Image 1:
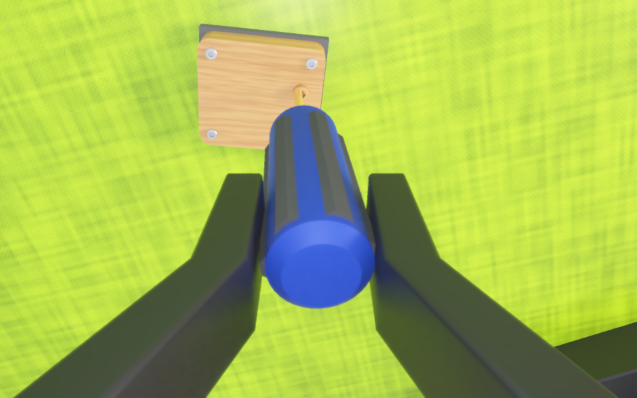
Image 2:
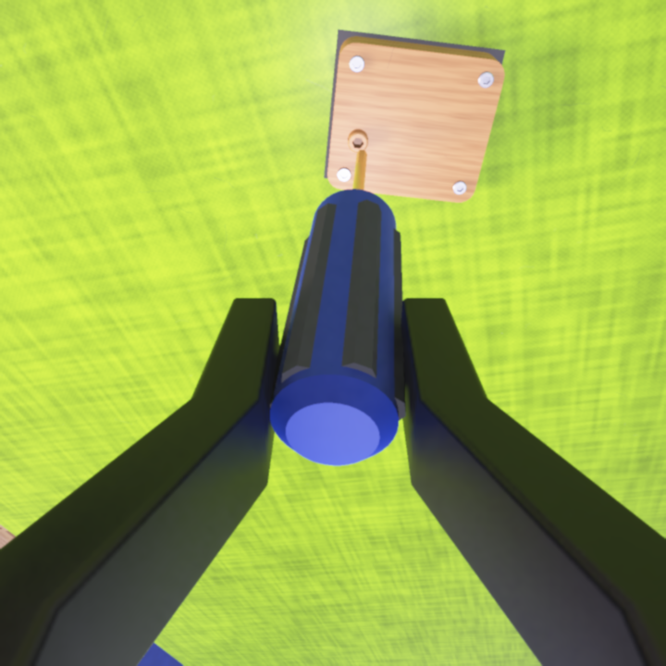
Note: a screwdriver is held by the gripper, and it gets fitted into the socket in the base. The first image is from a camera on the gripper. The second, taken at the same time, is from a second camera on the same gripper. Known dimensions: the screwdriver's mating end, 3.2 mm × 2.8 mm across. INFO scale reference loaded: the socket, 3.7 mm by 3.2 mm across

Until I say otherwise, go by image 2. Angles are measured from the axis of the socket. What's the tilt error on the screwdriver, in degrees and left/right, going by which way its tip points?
3° right
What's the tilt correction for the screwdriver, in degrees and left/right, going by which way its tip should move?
3° left
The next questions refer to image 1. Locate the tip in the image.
(297, 91)
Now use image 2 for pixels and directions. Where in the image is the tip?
(362, 153)
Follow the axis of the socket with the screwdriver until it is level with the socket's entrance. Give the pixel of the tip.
(361, 150)
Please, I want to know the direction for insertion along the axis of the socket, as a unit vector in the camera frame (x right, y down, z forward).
[0.02, -0.59, 0.81]
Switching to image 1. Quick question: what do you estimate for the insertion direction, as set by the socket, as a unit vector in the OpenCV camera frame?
[-0.02, -0.55, 0.84]
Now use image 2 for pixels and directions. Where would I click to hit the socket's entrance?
(357, 143)
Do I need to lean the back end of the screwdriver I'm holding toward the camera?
Yes.
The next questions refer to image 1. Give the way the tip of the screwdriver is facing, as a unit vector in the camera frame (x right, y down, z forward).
[-0.07, -0.50, 0.86]
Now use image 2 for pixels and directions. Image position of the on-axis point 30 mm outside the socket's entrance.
(358, 178)
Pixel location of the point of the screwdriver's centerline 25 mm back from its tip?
(358, 188)
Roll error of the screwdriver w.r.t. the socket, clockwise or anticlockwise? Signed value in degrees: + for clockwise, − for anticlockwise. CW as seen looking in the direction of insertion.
-6
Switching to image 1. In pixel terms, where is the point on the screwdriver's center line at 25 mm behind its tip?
(300, 113)
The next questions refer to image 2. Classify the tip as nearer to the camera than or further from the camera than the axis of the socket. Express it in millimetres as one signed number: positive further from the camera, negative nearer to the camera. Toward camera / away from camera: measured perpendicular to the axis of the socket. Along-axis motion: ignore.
2.4
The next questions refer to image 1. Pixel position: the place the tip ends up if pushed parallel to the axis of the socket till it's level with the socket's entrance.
(297, 89)
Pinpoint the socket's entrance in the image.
(300, 94)
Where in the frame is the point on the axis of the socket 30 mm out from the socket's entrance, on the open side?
(300, 125)
